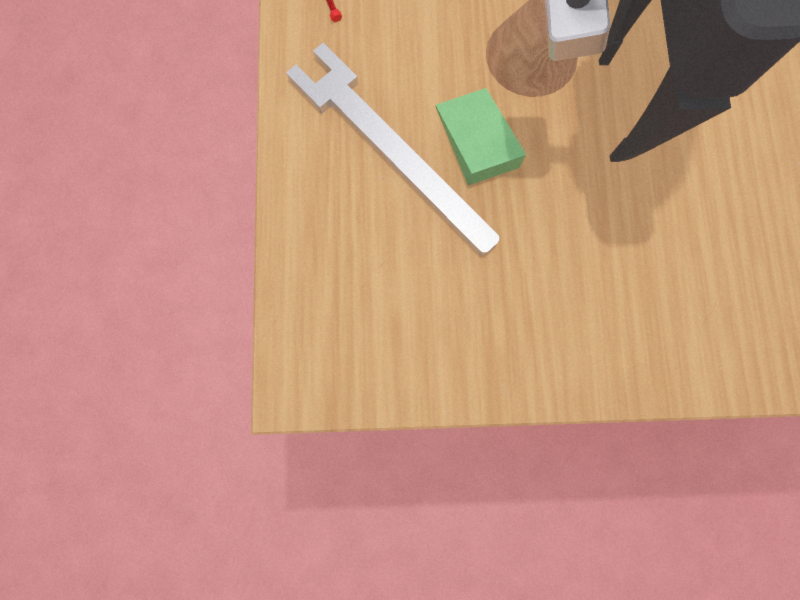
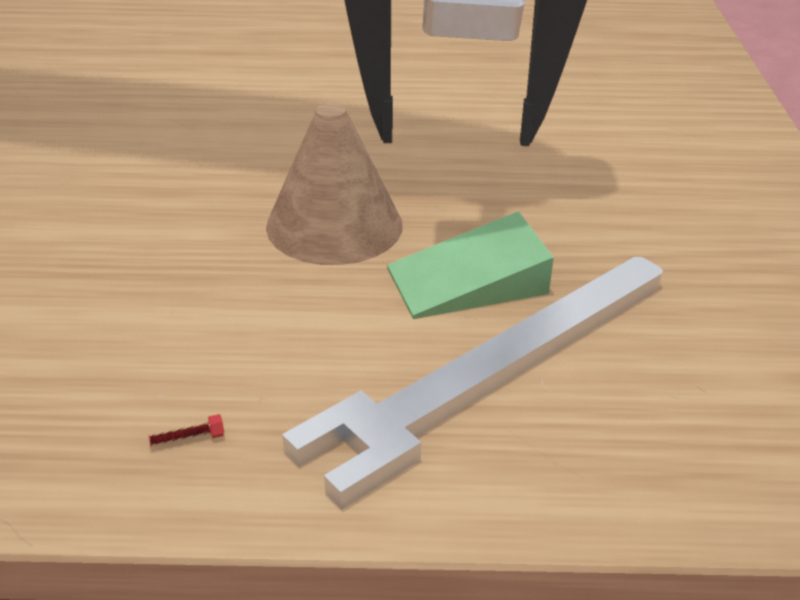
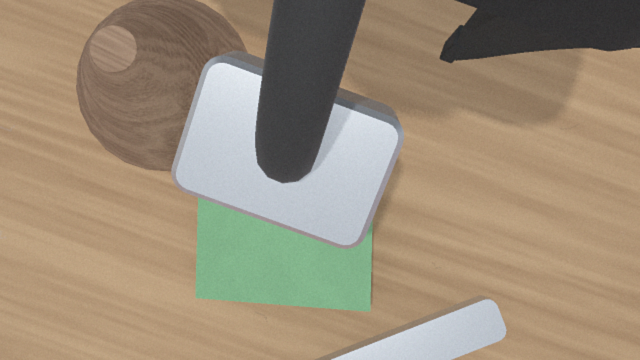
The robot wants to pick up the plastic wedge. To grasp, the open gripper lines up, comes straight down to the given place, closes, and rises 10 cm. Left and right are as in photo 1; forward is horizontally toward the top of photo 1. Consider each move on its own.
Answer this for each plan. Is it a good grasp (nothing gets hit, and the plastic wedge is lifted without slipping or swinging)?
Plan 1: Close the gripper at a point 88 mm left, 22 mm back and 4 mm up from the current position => No.
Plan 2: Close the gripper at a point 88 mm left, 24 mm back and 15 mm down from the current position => No.
